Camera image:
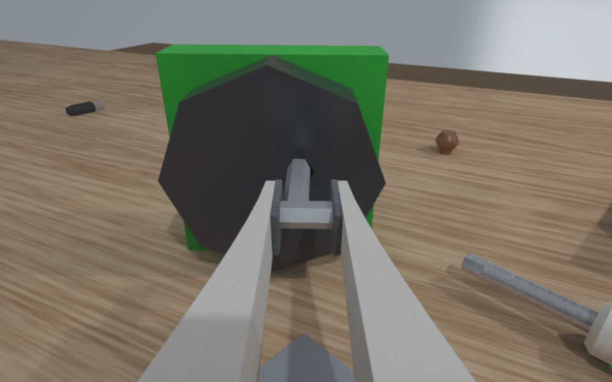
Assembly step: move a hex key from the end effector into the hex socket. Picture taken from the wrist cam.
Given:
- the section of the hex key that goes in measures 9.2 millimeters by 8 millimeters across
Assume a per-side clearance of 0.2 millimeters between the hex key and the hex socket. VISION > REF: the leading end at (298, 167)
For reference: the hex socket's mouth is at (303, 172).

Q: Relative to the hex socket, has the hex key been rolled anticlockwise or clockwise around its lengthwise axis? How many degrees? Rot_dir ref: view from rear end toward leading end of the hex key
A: 0 degrees
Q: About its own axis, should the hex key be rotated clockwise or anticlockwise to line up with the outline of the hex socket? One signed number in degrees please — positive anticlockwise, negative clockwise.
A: 0
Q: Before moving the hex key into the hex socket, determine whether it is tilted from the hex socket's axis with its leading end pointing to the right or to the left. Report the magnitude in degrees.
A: 1 degree right
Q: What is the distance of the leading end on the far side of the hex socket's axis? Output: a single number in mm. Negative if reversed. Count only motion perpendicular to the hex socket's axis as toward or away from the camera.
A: -5.5
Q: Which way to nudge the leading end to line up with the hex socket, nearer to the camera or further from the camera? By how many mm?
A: 5.5 mm further
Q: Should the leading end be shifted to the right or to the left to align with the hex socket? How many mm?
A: 2.1 mm right
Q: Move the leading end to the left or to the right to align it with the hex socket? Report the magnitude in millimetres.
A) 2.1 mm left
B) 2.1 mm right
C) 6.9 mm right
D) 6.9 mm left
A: B
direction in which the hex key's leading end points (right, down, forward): [0.03, -0.49, 0.87]
